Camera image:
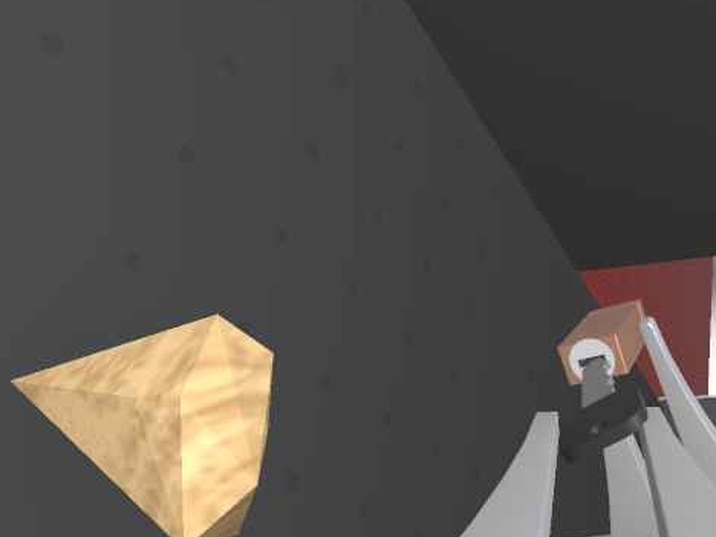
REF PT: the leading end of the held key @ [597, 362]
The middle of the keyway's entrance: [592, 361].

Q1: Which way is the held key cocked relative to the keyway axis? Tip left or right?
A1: left
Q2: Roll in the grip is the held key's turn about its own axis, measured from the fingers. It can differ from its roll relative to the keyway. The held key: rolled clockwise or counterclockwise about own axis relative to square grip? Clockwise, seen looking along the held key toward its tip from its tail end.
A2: counterclockwise
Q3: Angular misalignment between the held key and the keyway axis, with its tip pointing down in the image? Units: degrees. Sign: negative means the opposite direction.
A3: 4.2
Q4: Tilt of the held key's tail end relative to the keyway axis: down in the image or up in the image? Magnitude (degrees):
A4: 4.2° up
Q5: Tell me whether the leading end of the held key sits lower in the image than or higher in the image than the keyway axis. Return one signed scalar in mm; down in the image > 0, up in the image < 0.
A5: -8
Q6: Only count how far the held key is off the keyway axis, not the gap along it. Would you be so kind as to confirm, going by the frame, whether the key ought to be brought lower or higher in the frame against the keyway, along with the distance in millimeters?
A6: Lower, 8 mm
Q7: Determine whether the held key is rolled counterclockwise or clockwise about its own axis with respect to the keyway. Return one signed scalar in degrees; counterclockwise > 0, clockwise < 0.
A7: 11.4
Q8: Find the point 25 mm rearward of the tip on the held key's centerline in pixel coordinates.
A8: [599, 394]
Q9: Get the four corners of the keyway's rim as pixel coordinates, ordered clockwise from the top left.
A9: [577, 360], [604, 354], [606, 361], [579, 367]
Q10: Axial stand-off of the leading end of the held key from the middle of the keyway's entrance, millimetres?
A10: 20 mm
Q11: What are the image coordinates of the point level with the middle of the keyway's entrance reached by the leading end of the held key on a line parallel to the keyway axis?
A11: [614, 338]
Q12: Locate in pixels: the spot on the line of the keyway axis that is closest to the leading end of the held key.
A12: [573, 386]
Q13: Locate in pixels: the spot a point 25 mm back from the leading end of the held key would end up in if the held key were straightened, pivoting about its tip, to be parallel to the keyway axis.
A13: [570, 400]
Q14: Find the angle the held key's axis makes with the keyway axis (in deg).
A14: 15.6
